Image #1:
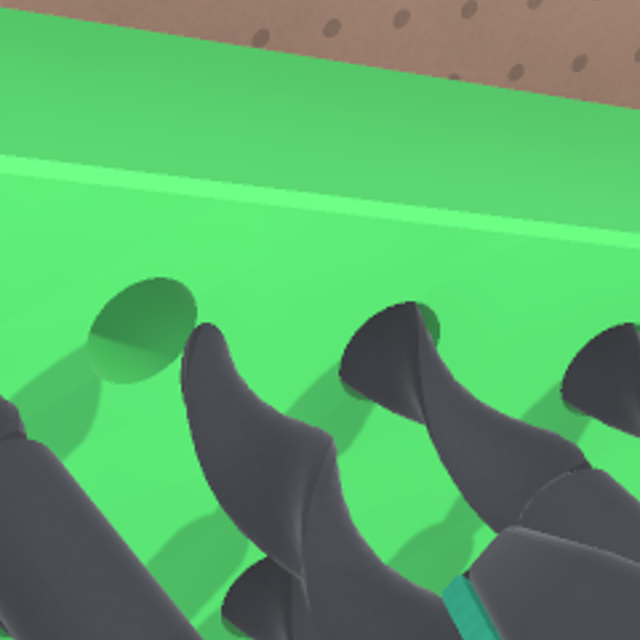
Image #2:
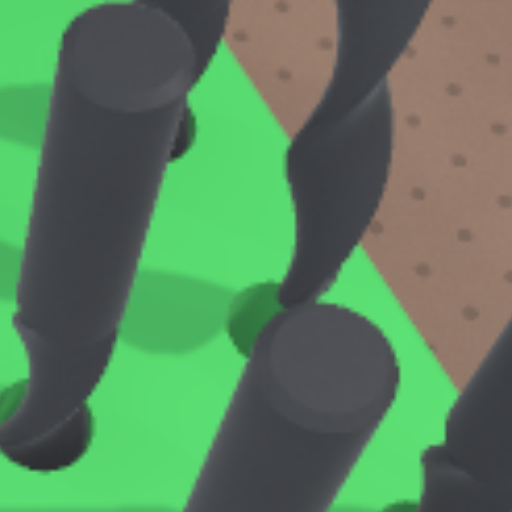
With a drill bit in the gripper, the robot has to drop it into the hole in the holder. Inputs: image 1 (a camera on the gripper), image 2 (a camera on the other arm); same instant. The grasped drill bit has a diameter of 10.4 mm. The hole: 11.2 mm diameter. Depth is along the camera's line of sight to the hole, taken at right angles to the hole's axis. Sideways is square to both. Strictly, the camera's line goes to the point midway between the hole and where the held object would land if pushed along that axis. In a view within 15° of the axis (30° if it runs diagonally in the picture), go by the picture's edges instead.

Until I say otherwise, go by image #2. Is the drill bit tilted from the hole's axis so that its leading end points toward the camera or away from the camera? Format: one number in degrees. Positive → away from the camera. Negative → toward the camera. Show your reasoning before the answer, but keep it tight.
Leading end at [309, 279]
30 mm back along its center line: [360, 62]
If it were straight, that would be at [383, 116]
The difference has a component of 46.9 px away from the camera
At about 8.5 px/mm, that's 46.9 / 8.5 = 5.5 mm
Its back end leans asin(5.5 / 30) = 11° that way, so its leading end points toward the camera
=> -11
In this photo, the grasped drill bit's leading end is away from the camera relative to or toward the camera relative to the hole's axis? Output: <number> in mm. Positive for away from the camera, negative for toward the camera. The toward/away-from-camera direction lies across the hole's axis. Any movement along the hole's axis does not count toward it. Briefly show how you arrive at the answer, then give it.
Image #2: leading end at [309, 279], hole at [276, 325]
Image #1: leading end at [206, 375], hole at [142, 331]
Let g be the gap along the axis, d the offset away from image #2's camera, and s the offset to the right in image #2
s ≈ 1.3 mm
In image #2 it looks 5.8 mm out along the axis: 0.52 g + 0.85 d = 5.8
In image #1 it looks 6.5 mm out along the axis: 0.71 g - 0.67 d + 0.22 s = 6.5
Solving: g = 9.6 mm, d = 0.9 mm
=> 0.9
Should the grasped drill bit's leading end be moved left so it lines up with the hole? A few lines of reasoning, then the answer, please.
Leading end at [309, 279], hole at [276, 325]
Gap along the axis ≈ 9.7 mm
Pushed straight in, it lands at [289, 323]
Its miss has a component of 11.7 px right
Scale that way ≈ 9.09 px/mm
Offset = 11.7 / 9.09 = 1.3 mm
=> yes
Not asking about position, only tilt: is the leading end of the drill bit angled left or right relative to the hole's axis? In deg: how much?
right, 8 deg
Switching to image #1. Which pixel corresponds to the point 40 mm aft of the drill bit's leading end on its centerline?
[393, 631]
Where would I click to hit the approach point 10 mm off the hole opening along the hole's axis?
[197, 391]
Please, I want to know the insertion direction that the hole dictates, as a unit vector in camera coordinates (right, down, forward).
[-0.37, -0.57, 0.73]
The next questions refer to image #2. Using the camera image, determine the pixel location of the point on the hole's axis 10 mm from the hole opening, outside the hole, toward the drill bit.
[296, 280]
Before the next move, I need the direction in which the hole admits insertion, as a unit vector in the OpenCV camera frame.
[-0.06, 0.46, 0.89]
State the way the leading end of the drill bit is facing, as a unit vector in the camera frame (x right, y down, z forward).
[-0.02, 0.65, 0.76]
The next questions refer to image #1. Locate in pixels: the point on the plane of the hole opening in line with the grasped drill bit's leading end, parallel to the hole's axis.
[152, 317]
